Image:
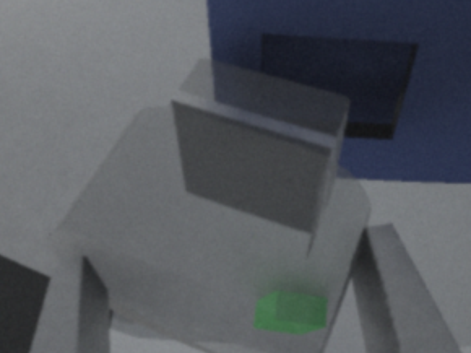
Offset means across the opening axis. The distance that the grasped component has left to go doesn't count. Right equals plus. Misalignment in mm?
-11.3 mm
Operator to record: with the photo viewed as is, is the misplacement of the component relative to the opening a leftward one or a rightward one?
Leftward
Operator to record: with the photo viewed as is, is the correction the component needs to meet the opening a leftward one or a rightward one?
Rightward
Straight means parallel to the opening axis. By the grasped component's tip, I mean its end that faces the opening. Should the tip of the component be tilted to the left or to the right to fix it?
The tip should be tilted to the left.
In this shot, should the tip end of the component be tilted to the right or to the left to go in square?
It should be tilted to the left.
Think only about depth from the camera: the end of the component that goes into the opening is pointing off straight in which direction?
Away from the camera
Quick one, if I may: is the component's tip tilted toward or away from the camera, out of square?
Away
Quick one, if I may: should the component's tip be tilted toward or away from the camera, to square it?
Toward
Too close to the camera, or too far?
Too far.
